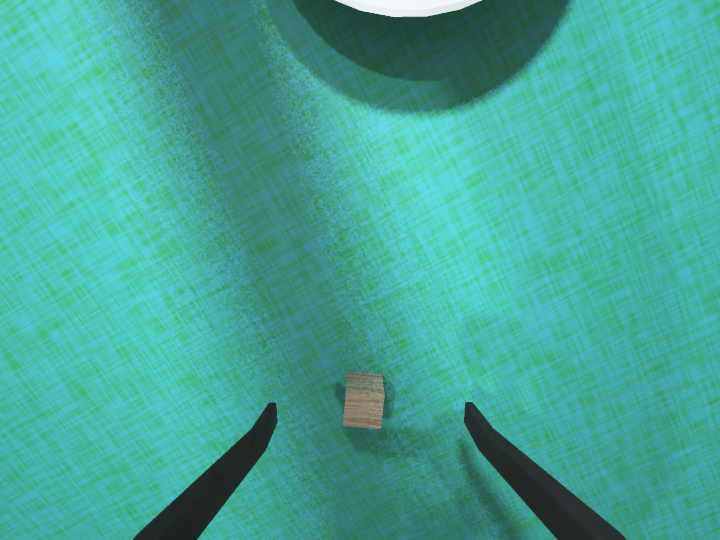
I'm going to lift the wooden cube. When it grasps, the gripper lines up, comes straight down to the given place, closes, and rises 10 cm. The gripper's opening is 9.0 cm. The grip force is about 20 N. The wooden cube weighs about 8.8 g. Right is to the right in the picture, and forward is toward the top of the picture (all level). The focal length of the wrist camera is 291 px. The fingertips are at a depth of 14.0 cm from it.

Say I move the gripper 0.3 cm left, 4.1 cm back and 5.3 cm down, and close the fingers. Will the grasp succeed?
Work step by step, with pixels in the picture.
Open fingertips: (296, 417) and (429, 416)
Their height above the table: 1.3 cm
Way in: clear.
The fingers overlap it by 1.1 cm from their tips.
Width at the pads: 2.4 cm
Once gripped, the pads press on it head-on.
Weight: about 8.8 g
Center of mass: (363, 398), 1.1 cm horizontally from the middle of where it's gripped
The pads can hold that.
Answer: Yes

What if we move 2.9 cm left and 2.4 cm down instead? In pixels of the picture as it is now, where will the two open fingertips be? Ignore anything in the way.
(237, 385) and (397, 385)

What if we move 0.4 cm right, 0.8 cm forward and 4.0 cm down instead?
(300, 359) and (447, 359)

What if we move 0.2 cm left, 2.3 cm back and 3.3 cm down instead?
(291, 412) and (440, 412)
